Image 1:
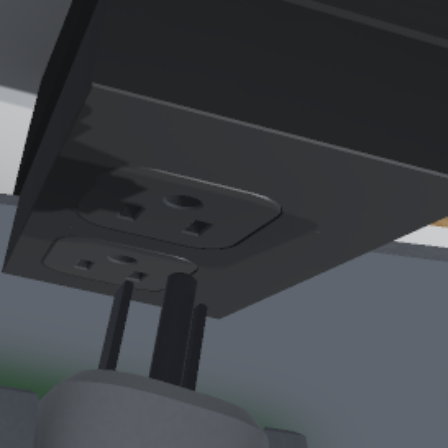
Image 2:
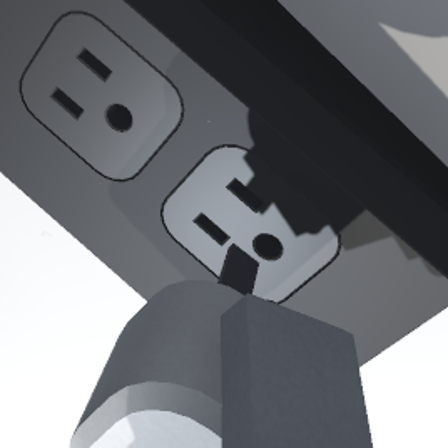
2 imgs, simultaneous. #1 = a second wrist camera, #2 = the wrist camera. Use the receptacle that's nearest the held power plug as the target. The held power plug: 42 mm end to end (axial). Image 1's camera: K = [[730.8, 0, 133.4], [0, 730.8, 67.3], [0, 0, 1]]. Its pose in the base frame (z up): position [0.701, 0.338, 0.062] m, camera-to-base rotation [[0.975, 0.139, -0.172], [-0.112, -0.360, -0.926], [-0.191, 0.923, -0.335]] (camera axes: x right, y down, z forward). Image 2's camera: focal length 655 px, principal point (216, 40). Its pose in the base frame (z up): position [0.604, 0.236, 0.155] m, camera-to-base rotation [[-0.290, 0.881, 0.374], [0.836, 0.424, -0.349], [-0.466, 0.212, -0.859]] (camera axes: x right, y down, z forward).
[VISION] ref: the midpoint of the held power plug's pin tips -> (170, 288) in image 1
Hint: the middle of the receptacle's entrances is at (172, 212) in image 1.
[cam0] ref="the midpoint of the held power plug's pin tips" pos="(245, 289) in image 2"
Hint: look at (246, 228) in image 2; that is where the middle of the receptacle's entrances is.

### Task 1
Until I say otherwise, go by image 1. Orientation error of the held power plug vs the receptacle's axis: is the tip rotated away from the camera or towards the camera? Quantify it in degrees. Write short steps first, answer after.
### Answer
If it were straight, the held power plug would be seen about 76° from end-on
It's seen about 70° from end-on
Its rear end leans 76 - 70 = 6° towards the camera, so its tip points away from the camera
Answer: 6 deg away

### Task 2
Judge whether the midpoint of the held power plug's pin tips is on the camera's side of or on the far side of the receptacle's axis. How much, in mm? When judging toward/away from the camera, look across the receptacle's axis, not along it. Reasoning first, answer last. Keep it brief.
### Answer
Image 1: tip at (170, 288), receptacle at (172, 212)
Image 2: tip at (245, 289), receptacle at (246, 228)
Let g be the gap along the axis, d the offset away from image 1's camera, and s the offset to the right in image 1
s ≈ 1.3 mm
In image 1 it looks 11.8 mm out along the axis: 0.94 g + 0.33 d = 11.8
In image 2 it looks 4.9 mm across the axis (right is positive): -1.0 d = 4.9
Solving: g = 14.3 mm, d = -4.9 mm
Answer: 4.9 mm to the camera's side
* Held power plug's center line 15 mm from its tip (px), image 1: (153, 386)
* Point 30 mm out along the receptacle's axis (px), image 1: (149, 397)
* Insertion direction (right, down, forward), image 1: [0.15, -0.85, 0.50]
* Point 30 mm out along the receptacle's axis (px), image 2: (195, 332)
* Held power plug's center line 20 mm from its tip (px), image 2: (224, 373)
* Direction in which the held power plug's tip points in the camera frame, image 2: [0.21, -0.33, 0.92]
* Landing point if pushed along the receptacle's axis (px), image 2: (265, 244)
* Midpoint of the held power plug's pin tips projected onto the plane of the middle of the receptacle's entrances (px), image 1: (181, 204)
